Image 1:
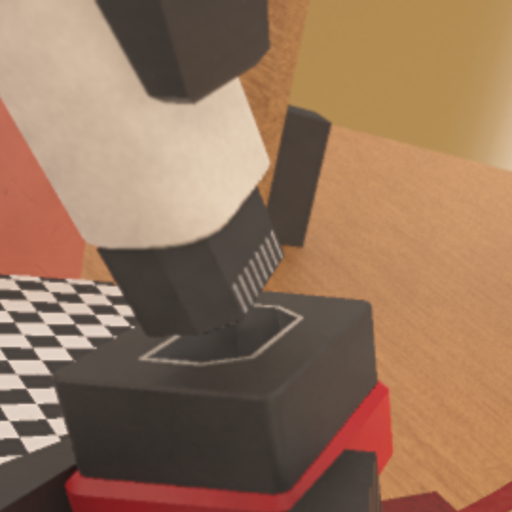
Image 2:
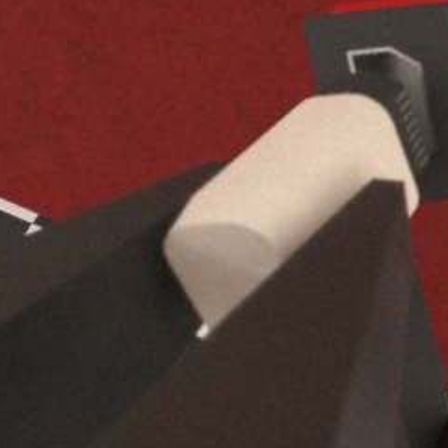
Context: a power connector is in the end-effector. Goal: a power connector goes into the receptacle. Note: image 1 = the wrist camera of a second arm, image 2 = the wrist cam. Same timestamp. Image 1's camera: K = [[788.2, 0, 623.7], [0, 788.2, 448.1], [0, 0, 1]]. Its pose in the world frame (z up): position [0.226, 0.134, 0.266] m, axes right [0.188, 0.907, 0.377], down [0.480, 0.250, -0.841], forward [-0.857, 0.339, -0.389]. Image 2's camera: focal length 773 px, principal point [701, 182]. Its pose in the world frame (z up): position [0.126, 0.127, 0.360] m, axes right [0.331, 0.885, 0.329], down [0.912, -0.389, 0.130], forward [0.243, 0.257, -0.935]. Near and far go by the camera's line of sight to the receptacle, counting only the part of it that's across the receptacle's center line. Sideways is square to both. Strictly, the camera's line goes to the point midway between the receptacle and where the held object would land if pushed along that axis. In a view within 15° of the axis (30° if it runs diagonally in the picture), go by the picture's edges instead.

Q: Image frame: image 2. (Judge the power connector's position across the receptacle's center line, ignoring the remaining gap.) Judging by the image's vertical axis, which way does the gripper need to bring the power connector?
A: Up

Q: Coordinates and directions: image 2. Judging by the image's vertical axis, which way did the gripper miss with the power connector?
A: Down

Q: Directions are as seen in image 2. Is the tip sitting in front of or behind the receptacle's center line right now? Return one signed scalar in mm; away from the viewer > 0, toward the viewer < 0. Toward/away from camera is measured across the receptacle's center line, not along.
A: -0.2

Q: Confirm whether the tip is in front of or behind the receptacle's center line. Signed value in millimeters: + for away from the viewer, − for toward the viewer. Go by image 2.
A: -0.2

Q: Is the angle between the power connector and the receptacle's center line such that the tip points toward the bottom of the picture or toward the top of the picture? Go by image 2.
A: Up

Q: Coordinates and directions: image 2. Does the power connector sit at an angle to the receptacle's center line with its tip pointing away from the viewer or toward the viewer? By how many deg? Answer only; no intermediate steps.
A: Toward, 11.6°

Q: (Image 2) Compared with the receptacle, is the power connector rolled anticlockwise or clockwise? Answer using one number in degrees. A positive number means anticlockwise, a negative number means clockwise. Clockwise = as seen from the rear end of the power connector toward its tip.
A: 0.9

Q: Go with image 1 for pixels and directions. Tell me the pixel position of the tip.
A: [225, 288]

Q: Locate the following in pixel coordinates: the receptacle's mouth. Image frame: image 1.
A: [234, 332]

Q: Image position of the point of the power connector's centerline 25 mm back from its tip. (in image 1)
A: [117, 57]

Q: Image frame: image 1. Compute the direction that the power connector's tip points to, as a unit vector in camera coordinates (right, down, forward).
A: [0.05, 0.72, 0.70]

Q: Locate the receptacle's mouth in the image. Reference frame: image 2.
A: [394, 110]

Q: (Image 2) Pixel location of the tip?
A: [388, 125]

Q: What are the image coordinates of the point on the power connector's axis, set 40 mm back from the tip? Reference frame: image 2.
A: [249, 285]

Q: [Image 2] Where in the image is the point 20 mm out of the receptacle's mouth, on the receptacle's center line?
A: [345, 132]

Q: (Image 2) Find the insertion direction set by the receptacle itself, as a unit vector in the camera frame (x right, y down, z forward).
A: [-0.04, -0.24, 0.97]

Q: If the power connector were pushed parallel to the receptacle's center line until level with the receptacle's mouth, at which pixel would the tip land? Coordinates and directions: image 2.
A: [401, 119]

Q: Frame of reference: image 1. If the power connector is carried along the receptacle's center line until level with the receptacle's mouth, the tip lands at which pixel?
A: [233, 337]
